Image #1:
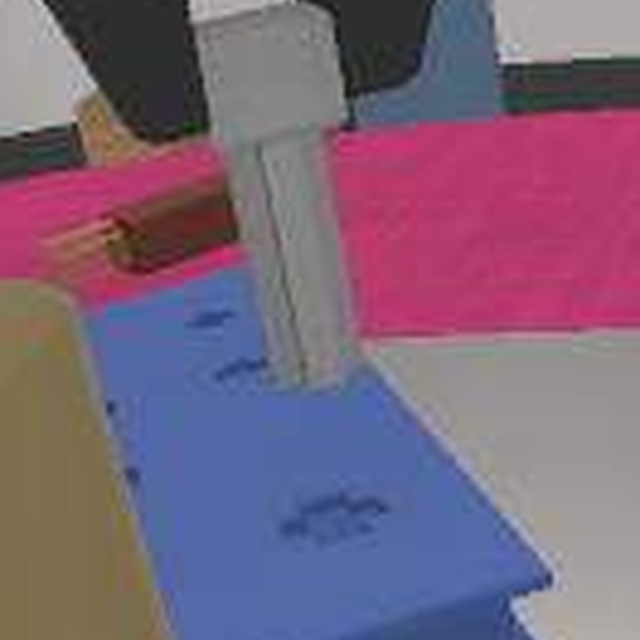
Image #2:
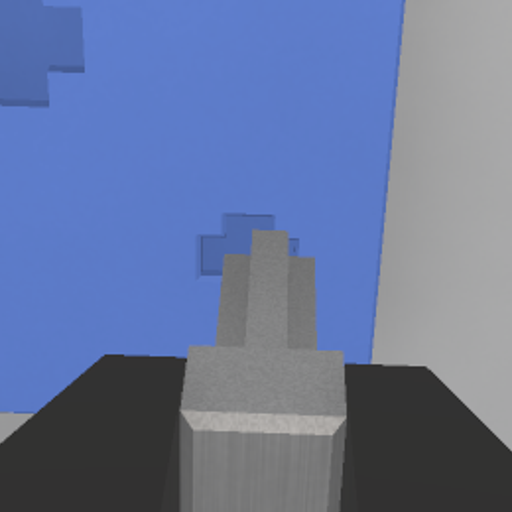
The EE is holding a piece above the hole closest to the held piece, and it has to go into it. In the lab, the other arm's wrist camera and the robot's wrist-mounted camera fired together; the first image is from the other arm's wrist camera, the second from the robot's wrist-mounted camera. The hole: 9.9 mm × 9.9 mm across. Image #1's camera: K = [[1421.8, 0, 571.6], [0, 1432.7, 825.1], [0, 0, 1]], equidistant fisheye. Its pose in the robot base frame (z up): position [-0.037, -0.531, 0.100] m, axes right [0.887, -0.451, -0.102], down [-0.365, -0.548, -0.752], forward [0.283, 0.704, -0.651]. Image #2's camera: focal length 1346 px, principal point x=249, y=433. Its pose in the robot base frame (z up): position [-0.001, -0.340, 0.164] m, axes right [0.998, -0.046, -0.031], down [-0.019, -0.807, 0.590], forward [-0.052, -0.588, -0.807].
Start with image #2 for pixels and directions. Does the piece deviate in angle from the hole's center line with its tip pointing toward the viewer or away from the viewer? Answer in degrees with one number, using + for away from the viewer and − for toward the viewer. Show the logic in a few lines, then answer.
Tip at x=269, y=269
30 mm back along its center line: x=262, y=445
If it were straight, that would be at x=261, y=456
The difference has a component of 11.3 px toward the viewer
At about 10.16 px/mm, that's 11.3 / 10.16 = 1.1 mm
Its rear end leans asin(1.1 / 30) = 2° that way, so its tip points away from the viewer
Answer: 2

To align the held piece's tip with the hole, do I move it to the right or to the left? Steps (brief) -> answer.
Tip at x=269, y=269, hole at x=247, y=260
Gap along the axis ≈ 12.1 mm
Pushed straight in, it lands at x=271, y=212
Its miss has a component of 21.6 px to the right
Scale that way ≈ 9.48 px/mm
Offset = 21.6 / 9.48 = 2.3 mm
Answer: left

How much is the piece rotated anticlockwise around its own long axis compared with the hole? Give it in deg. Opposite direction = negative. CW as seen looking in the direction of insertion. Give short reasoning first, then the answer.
Across its tip, its midline runs from x=224, y=268 to x=313, y=271
Matched to the hole, that would run from x=224, y=268 to x=313, y=271
So it's rolled about 0°
Answer: 0

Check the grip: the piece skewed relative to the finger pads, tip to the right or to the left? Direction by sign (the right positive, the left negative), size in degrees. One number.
0

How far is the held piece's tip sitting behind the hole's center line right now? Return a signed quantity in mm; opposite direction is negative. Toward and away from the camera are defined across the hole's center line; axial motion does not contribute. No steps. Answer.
-5.8

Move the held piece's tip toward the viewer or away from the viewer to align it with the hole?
away

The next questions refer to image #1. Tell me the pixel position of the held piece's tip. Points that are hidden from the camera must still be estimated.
x=318, y=377

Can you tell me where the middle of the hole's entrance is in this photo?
x=333, y=516

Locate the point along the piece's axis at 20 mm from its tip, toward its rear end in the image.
x=278, y=179

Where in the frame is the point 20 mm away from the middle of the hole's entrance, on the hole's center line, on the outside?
x=292, y=325

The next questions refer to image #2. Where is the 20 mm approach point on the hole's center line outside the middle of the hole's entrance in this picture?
x=240, y=362

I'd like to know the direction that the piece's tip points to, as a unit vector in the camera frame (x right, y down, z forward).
[0.03, -0.56, 0.83]

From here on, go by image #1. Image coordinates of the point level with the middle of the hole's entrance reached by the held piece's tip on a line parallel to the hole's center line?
x=341, y=486
